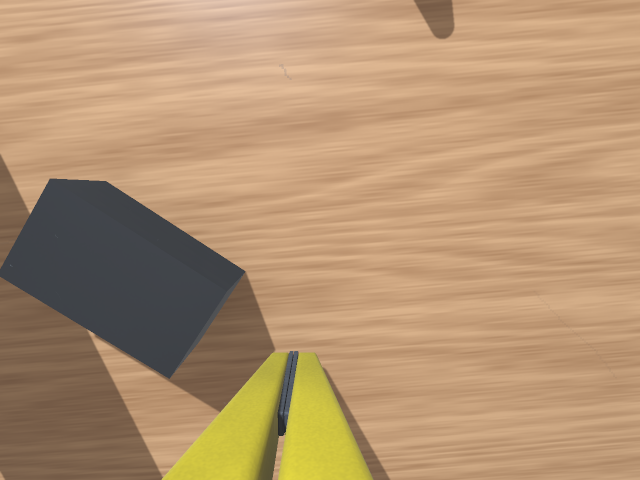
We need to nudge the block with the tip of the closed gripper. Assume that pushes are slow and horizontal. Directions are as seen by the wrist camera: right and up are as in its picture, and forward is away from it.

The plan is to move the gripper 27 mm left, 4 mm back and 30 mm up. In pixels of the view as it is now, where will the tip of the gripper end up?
[216, 279]

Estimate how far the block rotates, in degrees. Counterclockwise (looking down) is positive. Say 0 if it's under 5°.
13

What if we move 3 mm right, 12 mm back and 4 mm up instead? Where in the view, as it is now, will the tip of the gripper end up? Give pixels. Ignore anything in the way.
[299, 361]
